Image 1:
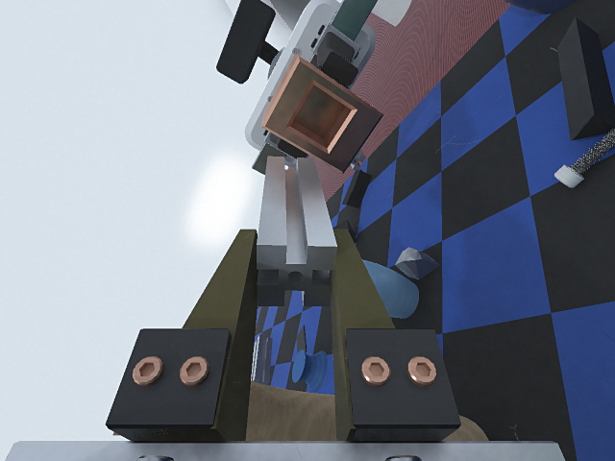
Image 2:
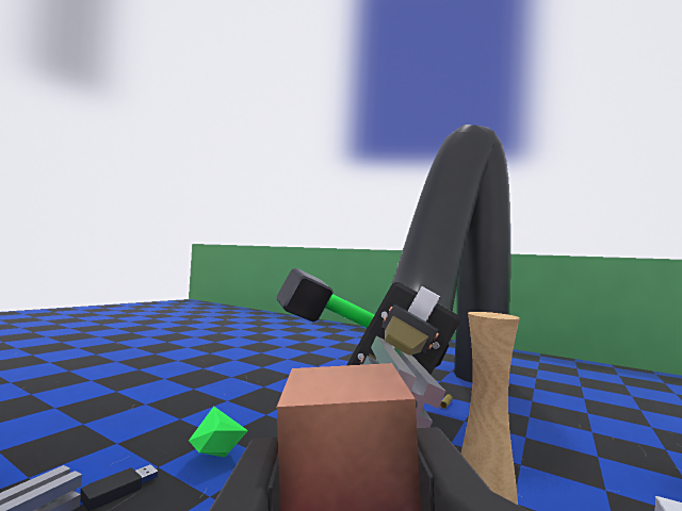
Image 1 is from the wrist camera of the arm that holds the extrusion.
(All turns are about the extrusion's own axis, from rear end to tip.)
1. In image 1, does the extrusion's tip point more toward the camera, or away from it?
Away
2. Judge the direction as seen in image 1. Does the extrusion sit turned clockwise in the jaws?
Yes
